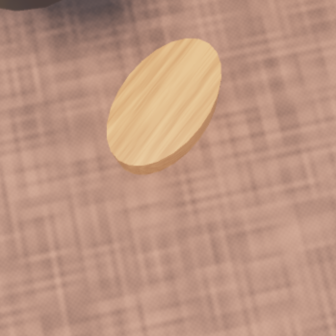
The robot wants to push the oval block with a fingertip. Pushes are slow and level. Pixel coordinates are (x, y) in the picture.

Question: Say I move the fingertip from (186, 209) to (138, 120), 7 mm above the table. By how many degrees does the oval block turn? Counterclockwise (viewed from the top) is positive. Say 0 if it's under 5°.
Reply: -44
